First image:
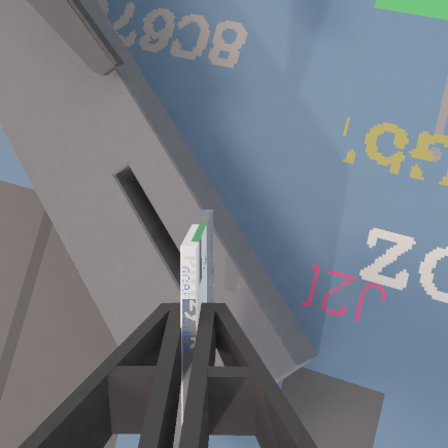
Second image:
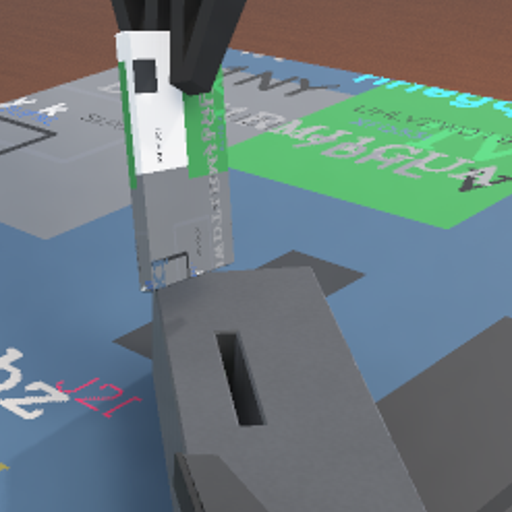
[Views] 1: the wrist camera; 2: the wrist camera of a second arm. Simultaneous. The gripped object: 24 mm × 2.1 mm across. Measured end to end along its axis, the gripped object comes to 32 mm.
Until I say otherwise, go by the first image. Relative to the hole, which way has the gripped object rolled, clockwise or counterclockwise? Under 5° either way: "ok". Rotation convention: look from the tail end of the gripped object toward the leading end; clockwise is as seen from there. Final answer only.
Clockwise

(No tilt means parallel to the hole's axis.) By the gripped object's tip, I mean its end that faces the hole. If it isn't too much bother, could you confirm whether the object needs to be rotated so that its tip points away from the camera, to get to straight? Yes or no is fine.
No

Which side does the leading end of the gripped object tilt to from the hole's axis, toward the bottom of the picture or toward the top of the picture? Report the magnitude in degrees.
11.7° up

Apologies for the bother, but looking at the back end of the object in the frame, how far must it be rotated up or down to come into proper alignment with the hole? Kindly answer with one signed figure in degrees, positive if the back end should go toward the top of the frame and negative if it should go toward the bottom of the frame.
+11.7°

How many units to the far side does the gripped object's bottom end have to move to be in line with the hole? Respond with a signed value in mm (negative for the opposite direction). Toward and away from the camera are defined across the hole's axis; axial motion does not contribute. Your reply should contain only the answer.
13.3

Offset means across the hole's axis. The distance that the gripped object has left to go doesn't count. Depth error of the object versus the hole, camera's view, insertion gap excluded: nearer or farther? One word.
nearer

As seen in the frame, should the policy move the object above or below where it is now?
Above

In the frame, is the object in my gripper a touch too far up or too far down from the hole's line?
down

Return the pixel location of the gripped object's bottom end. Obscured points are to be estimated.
(207, 282)

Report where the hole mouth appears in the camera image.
(154, 226)

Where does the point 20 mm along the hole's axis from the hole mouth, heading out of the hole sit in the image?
(108, 219)

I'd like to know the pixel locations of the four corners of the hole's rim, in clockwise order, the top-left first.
(114, 174), (127, 164), (196, 282), (182, 292)

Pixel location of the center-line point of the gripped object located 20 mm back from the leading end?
(197, 316)

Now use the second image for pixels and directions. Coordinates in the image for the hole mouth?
(238, 374)

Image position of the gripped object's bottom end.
(190, 276)

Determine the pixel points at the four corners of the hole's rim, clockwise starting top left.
(215, 331), (236, 330), (264, 423), (239, 424)

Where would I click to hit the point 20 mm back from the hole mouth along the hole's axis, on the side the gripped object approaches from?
(247, 235)

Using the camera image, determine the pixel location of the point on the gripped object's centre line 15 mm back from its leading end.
(181, 167)

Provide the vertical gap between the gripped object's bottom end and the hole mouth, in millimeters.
7.8

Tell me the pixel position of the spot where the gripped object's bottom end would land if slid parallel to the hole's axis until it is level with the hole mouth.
(188, 325)

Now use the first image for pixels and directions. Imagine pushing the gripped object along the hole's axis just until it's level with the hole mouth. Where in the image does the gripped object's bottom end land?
(221, 282)

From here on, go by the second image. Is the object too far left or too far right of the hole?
left
